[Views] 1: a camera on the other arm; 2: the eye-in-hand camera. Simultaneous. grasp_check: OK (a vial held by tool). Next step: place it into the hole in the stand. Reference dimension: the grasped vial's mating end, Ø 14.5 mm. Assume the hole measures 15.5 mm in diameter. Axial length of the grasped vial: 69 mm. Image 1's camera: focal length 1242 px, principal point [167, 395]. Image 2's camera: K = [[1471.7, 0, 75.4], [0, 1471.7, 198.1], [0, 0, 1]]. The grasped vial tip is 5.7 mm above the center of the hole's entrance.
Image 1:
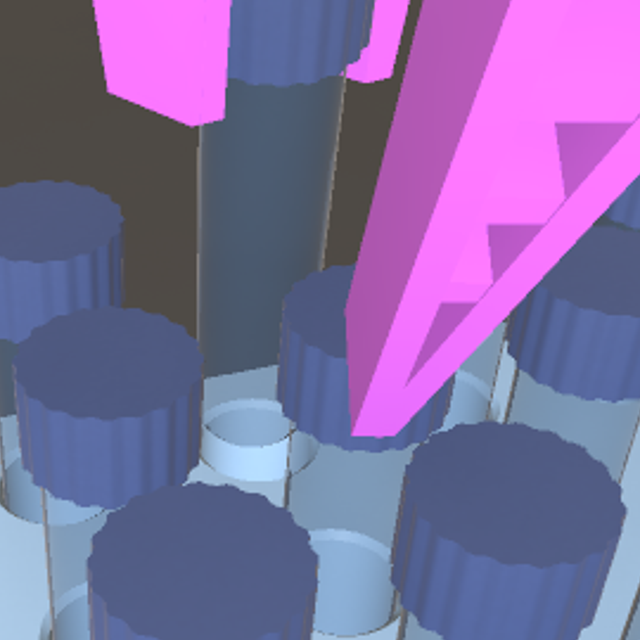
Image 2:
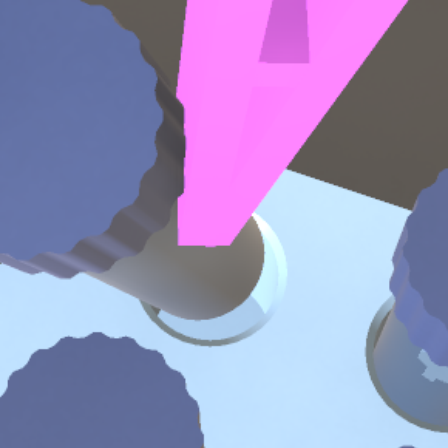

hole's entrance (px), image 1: [255, 438]
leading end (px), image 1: [250, 407]
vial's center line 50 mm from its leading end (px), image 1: [270, 99]
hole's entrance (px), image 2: [210, 271]
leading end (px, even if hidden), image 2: [199, 255]
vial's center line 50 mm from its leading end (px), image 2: [93, 174]
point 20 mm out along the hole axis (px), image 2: [208, 215]
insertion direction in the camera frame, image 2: [0.09, 0.33, 0.94]
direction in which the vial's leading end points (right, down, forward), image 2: [0.24, 0.16, 0.96]
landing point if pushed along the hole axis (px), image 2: [200, 269]
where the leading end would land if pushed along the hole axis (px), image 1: [248, 440]
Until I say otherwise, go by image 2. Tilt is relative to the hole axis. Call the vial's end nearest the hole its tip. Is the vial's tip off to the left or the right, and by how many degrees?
The right, 9°
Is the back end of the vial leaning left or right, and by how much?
Left, 9°
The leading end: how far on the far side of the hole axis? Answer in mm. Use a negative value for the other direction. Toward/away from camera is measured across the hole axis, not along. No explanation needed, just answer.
0.2
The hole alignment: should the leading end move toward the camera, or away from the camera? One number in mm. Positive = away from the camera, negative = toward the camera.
-0.2
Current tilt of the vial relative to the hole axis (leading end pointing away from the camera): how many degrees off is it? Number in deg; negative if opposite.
9
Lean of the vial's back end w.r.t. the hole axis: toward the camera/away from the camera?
toward
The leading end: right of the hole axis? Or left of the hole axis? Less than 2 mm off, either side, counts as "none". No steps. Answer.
none
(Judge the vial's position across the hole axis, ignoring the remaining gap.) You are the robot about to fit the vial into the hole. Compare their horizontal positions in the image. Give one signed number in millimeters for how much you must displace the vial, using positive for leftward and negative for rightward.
-1.1 mm
